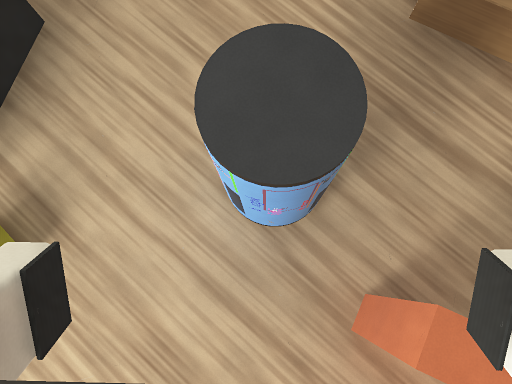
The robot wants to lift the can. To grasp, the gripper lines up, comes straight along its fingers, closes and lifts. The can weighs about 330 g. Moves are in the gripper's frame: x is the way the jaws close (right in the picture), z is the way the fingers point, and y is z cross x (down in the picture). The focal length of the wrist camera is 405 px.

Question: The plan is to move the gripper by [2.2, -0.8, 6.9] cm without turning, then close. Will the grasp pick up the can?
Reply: No

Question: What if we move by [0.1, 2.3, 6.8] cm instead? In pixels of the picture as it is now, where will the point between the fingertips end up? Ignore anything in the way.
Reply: [269, 248]

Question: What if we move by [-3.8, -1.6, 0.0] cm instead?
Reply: [107, 222]
